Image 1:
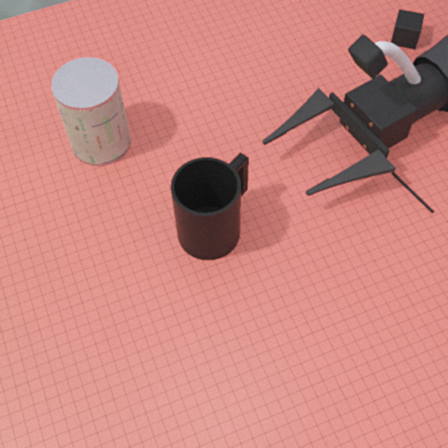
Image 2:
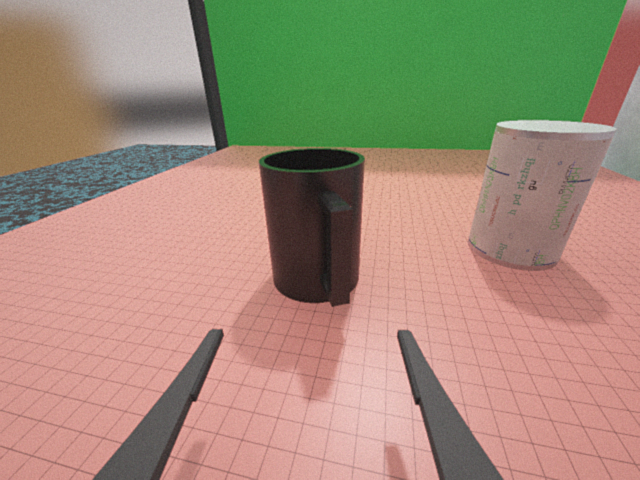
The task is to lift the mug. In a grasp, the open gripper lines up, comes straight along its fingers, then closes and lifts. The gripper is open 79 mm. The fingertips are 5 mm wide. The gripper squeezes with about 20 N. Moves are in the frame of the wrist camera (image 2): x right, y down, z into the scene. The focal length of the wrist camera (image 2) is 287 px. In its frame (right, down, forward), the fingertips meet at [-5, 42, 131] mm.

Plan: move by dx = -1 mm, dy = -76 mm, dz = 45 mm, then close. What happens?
It slips out as the fingers close.

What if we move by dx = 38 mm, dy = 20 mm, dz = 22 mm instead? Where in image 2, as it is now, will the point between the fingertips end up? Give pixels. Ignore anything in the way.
[383, 355]

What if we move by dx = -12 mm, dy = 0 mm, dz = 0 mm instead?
[282, 332]

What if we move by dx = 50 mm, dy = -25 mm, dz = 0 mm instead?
[418, 278]

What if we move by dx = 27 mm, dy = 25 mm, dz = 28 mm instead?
[359, 361]
